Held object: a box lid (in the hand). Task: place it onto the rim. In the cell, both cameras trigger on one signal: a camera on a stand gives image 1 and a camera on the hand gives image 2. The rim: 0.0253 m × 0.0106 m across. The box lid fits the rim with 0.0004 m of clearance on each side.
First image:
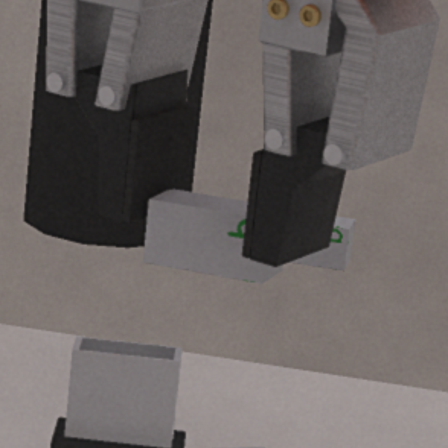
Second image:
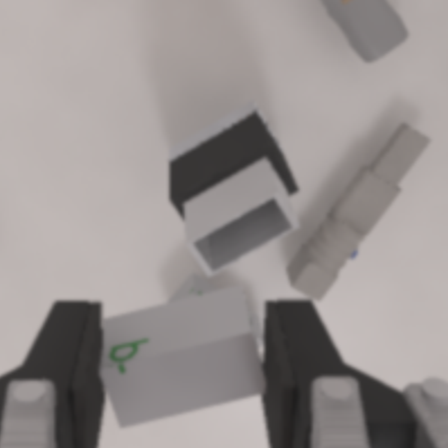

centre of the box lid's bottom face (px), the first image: x=212, y=267
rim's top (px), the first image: x=127, y=348
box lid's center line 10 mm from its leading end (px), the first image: x=217, y=226
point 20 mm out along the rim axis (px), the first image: x=135, y=268
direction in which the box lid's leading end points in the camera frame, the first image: [-0.07, 0.96, 0.28]
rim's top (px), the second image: x=242, y=235
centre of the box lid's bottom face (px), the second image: x=181, y=328
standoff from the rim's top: 2.19 cm
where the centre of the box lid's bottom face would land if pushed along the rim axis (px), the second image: x=180, y=272
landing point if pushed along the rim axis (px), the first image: x=203, y=356
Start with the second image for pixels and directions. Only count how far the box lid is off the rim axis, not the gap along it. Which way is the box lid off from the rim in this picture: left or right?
left
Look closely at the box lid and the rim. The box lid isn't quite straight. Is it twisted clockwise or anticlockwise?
clockwise
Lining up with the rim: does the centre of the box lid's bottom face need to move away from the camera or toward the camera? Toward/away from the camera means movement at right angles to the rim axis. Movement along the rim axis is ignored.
toward
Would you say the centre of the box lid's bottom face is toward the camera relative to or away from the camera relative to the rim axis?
away
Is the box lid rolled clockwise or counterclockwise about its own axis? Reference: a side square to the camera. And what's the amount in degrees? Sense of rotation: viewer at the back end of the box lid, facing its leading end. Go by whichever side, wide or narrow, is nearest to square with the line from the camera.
12° counterclockwise
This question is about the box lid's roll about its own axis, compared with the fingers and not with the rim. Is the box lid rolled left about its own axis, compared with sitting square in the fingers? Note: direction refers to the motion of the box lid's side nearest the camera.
yes
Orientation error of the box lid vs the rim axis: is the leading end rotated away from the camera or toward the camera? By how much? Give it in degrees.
2° toward
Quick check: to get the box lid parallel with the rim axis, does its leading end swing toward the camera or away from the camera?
away
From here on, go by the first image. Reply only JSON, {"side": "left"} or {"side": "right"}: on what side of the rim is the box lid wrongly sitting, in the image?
{"side": "right"}
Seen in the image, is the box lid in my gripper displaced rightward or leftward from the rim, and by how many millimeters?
Rightward, 17.8 mm
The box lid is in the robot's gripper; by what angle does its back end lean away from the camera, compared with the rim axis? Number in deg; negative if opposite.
3
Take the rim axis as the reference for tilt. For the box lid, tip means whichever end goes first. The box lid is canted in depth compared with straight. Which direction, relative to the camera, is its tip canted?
Toward the camera
